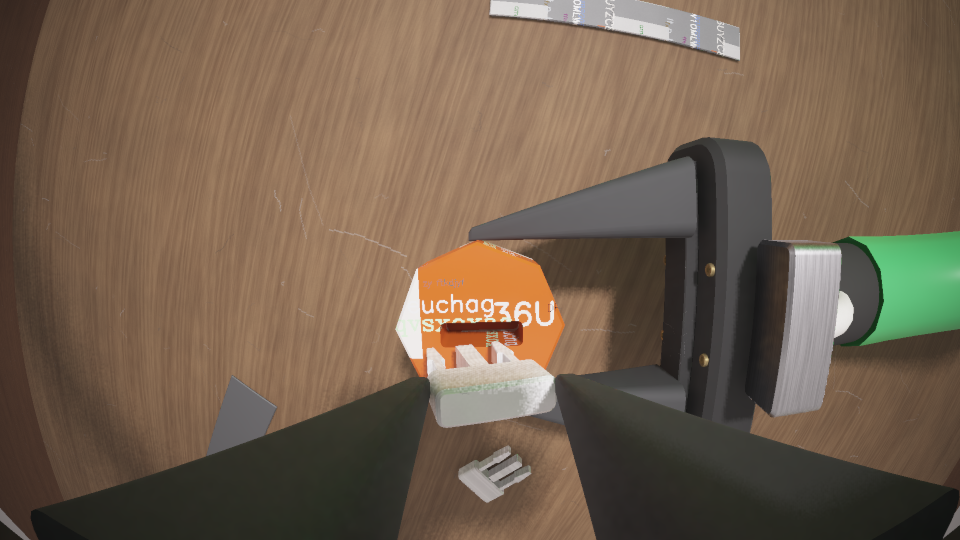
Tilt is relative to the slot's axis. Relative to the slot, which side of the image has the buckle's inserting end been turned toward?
Left

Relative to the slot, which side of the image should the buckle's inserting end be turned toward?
Right

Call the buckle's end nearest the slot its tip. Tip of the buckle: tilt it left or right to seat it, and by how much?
Right by 16°

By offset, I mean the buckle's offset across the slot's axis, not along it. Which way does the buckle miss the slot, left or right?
left

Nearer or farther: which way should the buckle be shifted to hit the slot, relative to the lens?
Nearer

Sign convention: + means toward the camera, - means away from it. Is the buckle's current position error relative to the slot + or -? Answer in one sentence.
The error is -.

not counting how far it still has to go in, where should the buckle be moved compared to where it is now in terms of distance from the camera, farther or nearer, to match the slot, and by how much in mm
nearer, 5.1 mm
